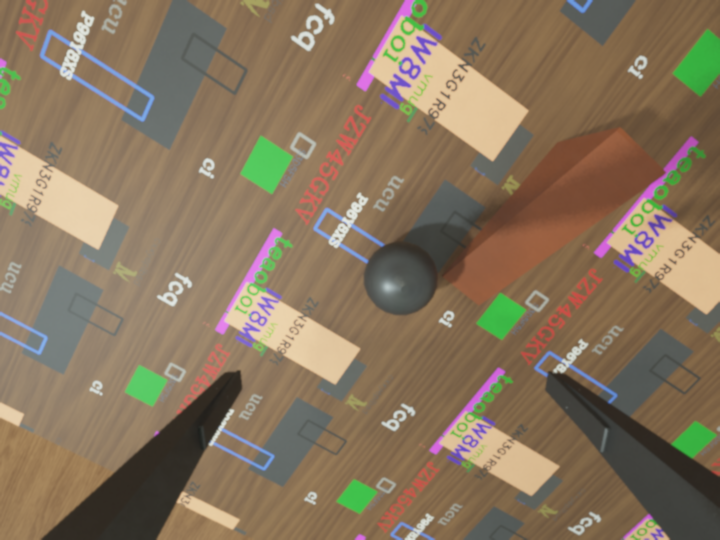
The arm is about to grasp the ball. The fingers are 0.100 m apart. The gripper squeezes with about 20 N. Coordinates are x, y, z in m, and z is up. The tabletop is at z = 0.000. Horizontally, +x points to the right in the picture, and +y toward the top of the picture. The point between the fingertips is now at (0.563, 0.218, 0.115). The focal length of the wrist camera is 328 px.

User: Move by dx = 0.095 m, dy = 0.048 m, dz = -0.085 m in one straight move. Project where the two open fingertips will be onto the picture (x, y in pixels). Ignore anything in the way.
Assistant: (463, 214) and (648, 214)

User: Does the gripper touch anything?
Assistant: No.
